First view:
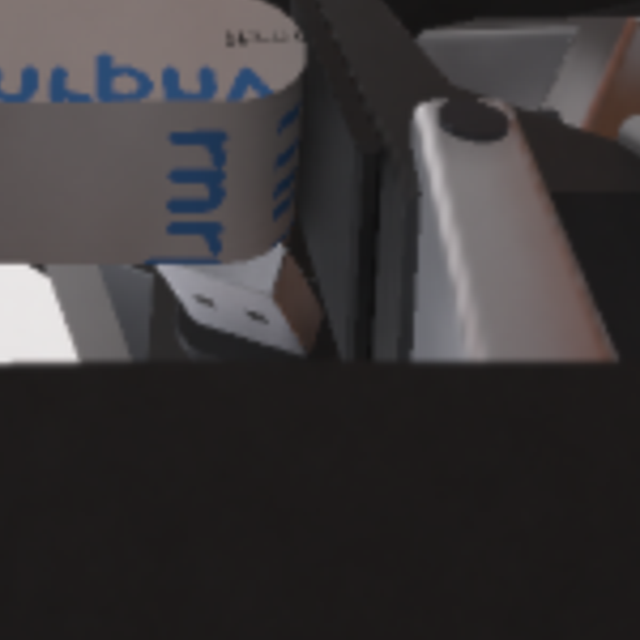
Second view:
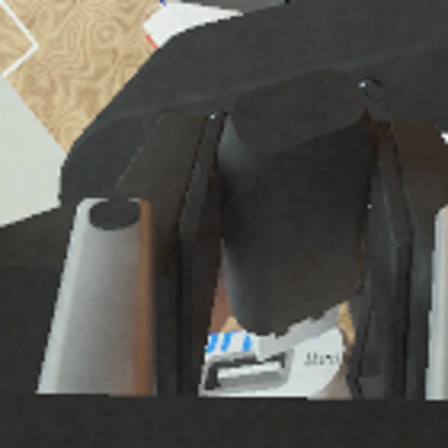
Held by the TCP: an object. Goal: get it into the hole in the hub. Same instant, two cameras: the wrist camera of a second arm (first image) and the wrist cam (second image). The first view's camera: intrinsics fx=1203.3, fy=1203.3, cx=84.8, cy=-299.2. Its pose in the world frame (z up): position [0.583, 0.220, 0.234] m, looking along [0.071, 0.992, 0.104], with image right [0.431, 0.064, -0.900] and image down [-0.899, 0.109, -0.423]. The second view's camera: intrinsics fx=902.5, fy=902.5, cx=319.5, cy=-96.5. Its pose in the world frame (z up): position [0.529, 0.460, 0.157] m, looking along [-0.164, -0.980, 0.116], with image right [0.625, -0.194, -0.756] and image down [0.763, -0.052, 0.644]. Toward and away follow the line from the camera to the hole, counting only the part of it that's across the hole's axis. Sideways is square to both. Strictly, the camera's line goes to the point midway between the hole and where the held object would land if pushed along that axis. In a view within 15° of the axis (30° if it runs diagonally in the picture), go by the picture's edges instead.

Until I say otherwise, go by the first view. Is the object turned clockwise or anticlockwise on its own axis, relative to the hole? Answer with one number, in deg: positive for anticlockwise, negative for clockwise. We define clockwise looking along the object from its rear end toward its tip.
30
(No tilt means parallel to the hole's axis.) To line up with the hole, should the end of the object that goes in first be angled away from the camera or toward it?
away
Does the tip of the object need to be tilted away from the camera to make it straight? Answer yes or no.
yes
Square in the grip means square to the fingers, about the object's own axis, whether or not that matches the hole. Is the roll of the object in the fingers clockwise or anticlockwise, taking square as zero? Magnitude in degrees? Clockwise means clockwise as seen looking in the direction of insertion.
anticlockwise, 25 degrees
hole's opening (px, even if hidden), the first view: [111, 197]
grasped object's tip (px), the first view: [218, 254]
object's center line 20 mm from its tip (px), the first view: [282, 354]
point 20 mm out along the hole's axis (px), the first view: [109, 369]
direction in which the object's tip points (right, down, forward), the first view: [-0.38, -0.75, -0.55]
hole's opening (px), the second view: [244, 371]
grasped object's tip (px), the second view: [293, 330]
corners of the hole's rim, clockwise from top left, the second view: [210, 362], [287, 351], [281, 380], [202, 391]
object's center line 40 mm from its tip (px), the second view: [297, 159]
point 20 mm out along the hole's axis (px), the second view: [193, 267]
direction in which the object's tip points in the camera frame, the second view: [-0.03, 0.78, 0.63]
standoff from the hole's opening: 6.2 mm
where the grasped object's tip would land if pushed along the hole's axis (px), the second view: [307, 361]
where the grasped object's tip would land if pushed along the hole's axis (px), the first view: [221, 198]
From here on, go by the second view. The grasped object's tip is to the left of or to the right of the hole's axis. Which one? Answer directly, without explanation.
right
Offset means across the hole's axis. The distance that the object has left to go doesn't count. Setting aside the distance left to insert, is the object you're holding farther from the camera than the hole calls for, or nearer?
Nearer
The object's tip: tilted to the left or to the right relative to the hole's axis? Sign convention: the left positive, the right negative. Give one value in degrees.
11
